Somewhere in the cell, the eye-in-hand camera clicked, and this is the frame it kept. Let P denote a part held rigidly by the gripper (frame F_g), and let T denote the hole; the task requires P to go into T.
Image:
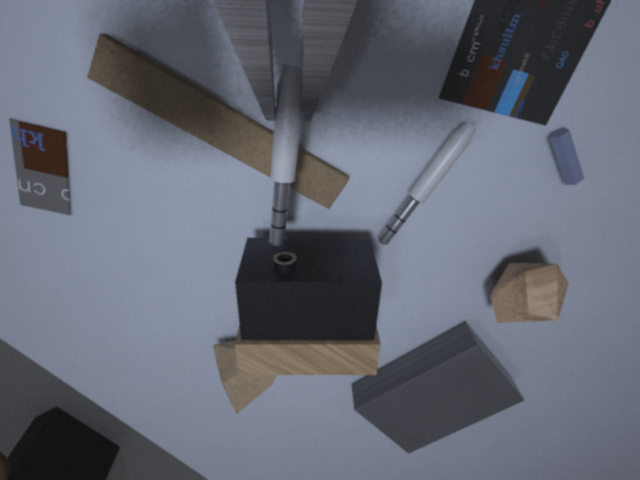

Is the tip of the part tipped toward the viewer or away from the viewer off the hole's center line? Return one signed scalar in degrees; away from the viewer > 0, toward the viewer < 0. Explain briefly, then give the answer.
If it were straight, the part would be seen about 59° from end-on
It's seen about 59° from end-on
Its rear end leans 59 - 59 = 0°
Answer: 0

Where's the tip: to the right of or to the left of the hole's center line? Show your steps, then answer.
Tip at (276,243), hole at (284,258)
Gap along the axis ≈ 3.9 mm
Pushed straight in, it lands at (277,251)
Its miss has a component of 7.7 px to the left
Scale that way ≈ 2.34 px/mm
Offset = 7.7 / 2.34 = 3.3 mm
Answer: left

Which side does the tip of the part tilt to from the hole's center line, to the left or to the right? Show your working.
Tip at (276,243)
50 mm back along its center line: (287,127)
If it were straight, that would be at (272,125)
The difference has a component of 14.7 px to the right
At about 2.76 px/mm, that's 14.7 / 2.76 = 5.3 mm
Its rear end leans asin(5.3 / 50) = 6° that way, so its tip points to the left
Answer: left

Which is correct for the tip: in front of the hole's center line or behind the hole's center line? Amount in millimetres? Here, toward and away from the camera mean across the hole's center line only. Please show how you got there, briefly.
Tip at (276,243), hole at (284,258)
Gap along the axis ≈ 3.9 mm
Pushed straight in, it lands at (277,251)
Its miss has a component of 6.8 px away from the viewer
Scale that way ≈ 1.25 px/mm
Offset = 6.8 / 1.25 = 5.4 mm
Answer: 5.4 mm behind

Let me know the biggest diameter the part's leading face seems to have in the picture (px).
10

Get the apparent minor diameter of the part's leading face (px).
5

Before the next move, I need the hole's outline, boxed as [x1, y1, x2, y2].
[276, 253, 292, 262]

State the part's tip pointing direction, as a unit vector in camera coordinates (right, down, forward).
[-0.13, 0.86, 0.50]

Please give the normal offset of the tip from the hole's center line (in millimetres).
6.4
